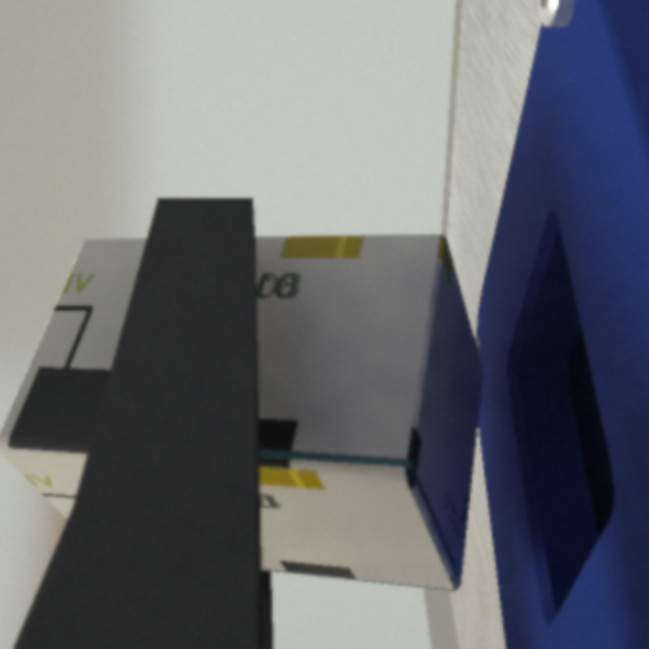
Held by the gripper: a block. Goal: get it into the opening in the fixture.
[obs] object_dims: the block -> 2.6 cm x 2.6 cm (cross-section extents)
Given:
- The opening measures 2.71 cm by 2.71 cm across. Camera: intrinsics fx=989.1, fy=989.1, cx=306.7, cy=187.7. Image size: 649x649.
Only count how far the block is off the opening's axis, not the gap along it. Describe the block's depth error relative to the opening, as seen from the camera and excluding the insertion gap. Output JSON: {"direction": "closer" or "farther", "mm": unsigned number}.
{"direction": "farther", "mm": 6.8}
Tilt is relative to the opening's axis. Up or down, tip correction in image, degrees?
Up 3°
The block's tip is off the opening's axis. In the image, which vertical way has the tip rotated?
Down
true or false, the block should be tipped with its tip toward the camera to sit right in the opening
false
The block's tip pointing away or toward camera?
toward
